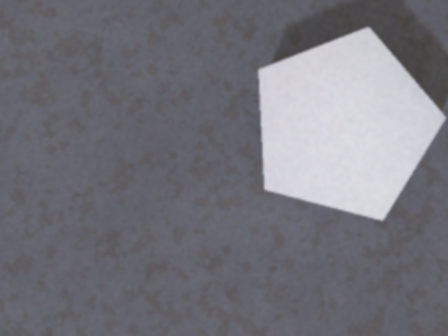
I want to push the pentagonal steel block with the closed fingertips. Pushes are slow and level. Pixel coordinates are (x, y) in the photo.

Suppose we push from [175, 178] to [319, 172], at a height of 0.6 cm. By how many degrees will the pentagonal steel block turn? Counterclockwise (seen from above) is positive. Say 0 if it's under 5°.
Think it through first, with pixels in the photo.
In the photo, it goes mostly right.
The center of mass is at [343, 127].
The push's line passes below the center of mass.
Pushing right, below the center of mass, turns it counterclockwise.
Answer: 26
